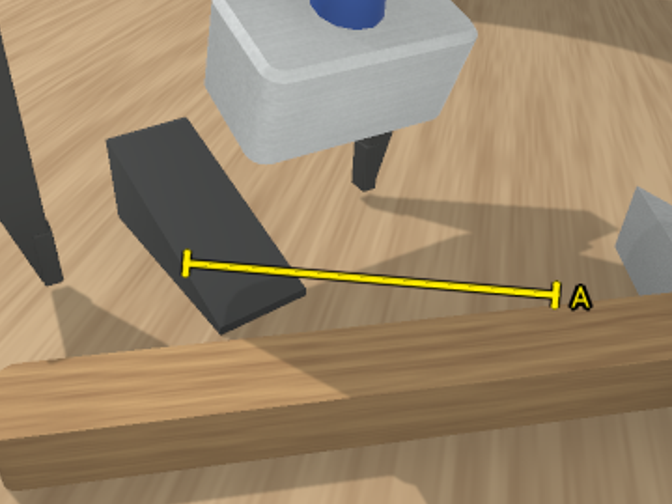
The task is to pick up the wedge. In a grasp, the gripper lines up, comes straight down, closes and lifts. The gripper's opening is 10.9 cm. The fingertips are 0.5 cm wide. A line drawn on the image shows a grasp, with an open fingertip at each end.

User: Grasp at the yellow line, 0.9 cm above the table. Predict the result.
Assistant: A finger hits the wedge on the way in.
